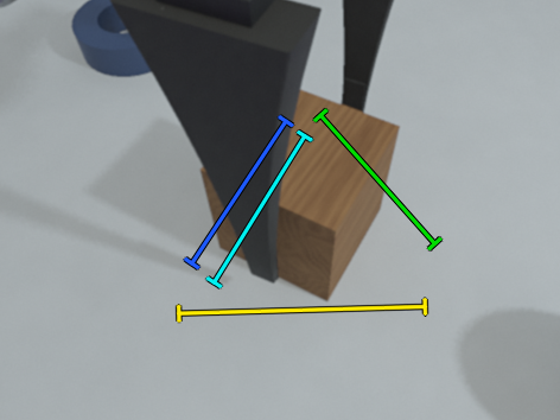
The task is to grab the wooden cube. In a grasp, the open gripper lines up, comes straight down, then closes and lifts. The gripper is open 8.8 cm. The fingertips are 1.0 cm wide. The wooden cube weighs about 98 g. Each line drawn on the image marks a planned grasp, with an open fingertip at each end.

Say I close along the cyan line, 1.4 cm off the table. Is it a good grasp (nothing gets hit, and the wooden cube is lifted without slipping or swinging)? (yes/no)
yes
